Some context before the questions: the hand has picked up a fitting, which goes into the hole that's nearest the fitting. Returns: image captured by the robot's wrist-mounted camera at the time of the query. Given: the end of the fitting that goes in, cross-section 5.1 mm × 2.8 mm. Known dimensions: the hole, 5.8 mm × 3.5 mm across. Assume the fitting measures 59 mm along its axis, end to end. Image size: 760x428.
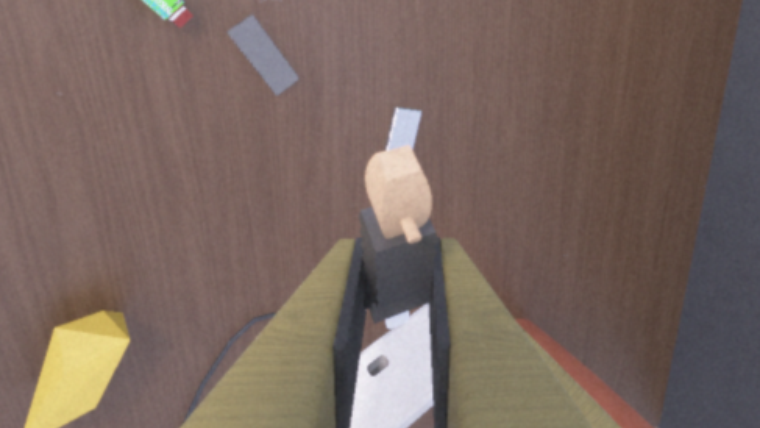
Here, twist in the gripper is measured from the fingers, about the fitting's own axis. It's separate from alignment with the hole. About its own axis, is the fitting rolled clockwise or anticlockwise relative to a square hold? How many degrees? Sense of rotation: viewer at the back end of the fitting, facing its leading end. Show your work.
Across its leading end, its midline runs from [386, 324] to [407, 316]
Square in the fingers, that would run from [385, 320] to [408, 320]
So it's rolled about 21° anticlockwise
Answer: 21° anticlockwise

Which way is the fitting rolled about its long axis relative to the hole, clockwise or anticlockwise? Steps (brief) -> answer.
Across its leading end, its midline runs from [386, 324] to [407, 316]
Matched to the hole, that would run from [387, 327] to [406, 313]
So it's rolled about 16° clockwise
Answer: clockwise

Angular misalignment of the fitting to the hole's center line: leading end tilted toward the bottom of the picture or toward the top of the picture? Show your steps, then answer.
Leading end at [397, 320]
50 mm back along its center line: [398, 197]
If it were straight, that would be at [414, 222]
The difference has a component of 25.0 px toward the top of the picture
At about 5.83 px/mm, that's 25.0 / 5.83 = 4.3 mm
Its back end leans asin(4.3 / 50) = 5° that way, so its leading end points toward the bottom of the picture
Answer: down

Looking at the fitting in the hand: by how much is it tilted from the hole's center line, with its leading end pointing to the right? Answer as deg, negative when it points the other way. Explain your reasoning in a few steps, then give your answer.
Leading end at [397, 320]
50 mm back along its center line: [398, 197]
If it were straight, that would be at [414, 222]
The difference has a component of 17.4 px to the left
At about 6.5 px/mm, that's 17.4 / 6.5 = 2.7 mm
Its back end leans asin(2.7 / 50) = 3° that way, so its leading end points to the right
Answer: 3

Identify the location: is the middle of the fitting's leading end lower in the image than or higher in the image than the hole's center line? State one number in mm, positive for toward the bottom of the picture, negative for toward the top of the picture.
-4.6

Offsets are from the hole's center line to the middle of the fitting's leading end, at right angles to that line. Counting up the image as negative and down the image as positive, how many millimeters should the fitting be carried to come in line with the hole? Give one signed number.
+4.6 mm
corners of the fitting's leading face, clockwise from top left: [384, 318], [405, 310], [409, 321], [388, 330]
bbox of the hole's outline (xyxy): [366, 354, 389, 376]
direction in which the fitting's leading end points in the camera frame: [-0.08, 0.66, 0.75]
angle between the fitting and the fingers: 57°
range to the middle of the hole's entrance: 15.0 cm
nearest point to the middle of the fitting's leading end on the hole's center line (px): [380, 341]
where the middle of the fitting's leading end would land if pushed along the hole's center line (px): [392, 347]
